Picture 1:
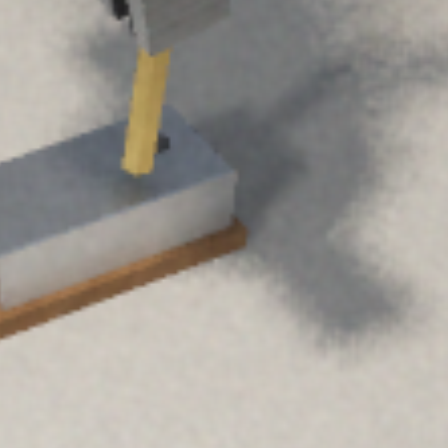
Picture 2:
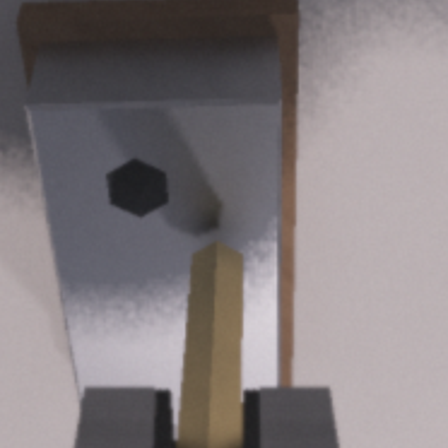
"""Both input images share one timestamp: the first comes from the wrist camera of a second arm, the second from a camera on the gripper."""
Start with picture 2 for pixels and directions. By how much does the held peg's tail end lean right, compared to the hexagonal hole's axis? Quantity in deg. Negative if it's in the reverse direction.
-1
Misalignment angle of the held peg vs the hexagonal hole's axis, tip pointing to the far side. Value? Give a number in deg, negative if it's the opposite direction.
8
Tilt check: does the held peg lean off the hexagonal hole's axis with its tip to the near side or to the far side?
Far side
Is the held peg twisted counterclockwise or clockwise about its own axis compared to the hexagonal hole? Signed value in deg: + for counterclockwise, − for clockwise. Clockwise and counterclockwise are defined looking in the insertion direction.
-2
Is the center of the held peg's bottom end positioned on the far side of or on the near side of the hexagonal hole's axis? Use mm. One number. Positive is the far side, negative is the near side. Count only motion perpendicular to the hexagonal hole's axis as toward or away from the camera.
8
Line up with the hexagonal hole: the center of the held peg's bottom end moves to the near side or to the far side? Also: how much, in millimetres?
Near side, 8 mm
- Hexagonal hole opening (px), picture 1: (153,143)
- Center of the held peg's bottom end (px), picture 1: (137,167)
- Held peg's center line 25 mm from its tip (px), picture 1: (152,63)
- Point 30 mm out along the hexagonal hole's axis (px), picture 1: (155,24)
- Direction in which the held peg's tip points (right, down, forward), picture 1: [-0.06, 0.69, 0.72]
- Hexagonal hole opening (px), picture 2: (137,188)
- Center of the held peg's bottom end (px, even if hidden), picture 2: (217,265)
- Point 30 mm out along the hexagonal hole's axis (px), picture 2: (121,353)
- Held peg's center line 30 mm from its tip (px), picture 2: (211,406)
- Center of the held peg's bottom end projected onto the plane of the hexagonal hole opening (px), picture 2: (217,250)
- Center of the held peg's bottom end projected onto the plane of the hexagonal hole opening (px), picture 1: (136,179)
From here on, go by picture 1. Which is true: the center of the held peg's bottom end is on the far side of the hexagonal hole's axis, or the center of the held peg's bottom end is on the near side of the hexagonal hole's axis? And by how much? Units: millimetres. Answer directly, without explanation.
Near side, 13 mm
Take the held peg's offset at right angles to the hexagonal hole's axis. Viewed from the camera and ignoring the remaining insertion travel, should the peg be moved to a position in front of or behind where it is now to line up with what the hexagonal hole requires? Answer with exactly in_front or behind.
behind
